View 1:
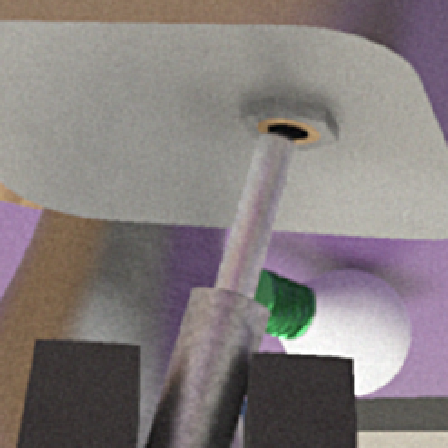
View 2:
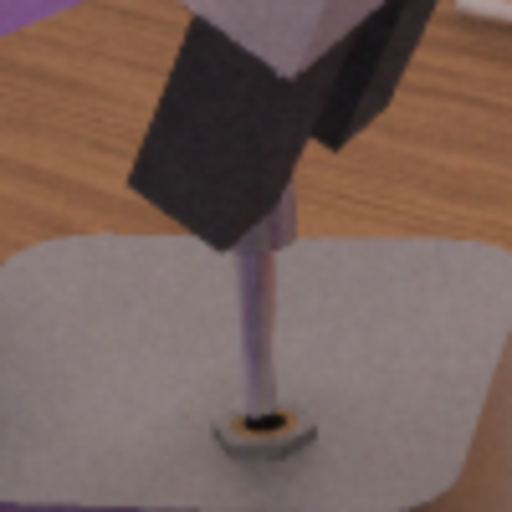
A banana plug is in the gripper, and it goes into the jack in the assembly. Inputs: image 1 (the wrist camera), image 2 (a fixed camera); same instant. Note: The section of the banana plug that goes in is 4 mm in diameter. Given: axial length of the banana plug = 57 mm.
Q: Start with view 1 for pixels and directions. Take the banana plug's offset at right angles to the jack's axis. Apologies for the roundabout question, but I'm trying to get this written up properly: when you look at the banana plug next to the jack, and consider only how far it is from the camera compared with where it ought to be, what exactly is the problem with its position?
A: It's too far from the camera
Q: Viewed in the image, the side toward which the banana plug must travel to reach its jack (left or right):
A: Right
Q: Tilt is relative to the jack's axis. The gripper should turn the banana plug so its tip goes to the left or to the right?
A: So the tip goes to the left.
